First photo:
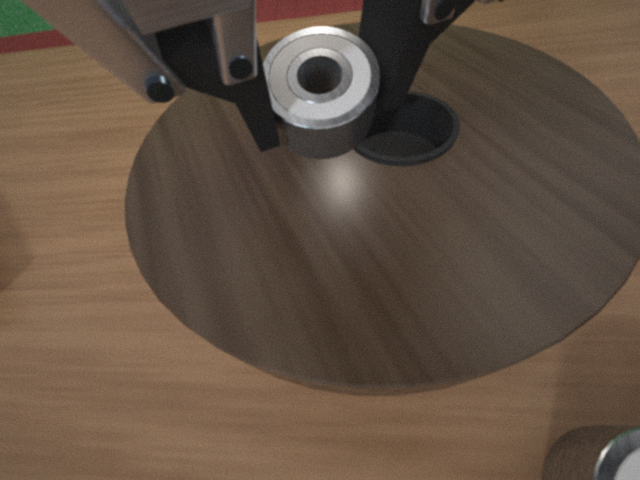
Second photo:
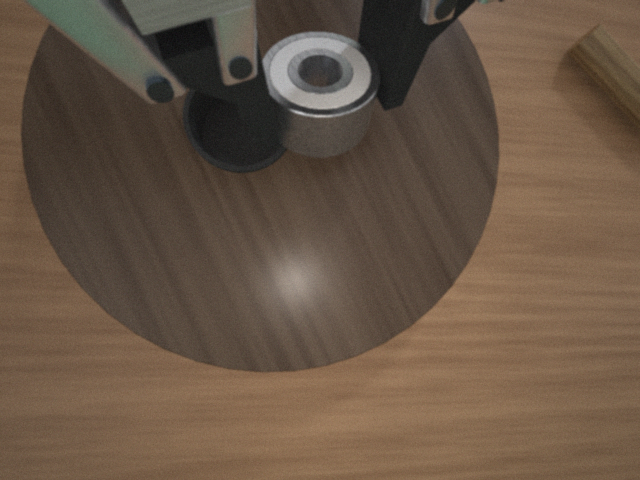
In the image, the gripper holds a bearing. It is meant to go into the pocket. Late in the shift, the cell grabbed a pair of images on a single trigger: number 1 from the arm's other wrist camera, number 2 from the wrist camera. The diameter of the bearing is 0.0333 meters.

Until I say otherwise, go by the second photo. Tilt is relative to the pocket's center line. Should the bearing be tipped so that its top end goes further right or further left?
right
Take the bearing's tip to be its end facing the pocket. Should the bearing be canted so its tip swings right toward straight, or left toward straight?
Left
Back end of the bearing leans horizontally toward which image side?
Left
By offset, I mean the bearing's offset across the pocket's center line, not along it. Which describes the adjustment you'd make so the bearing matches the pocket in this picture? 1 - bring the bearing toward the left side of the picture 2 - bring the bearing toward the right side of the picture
1
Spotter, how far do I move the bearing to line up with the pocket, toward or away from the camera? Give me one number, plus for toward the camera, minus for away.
-2.7 mm
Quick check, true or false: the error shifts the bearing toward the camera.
True
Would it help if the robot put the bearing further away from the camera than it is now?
Yes
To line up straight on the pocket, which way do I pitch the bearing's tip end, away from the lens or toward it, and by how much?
Away from the lens, 19°
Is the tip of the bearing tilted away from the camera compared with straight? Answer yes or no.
no
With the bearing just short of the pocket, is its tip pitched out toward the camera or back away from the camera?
Out toward the camera
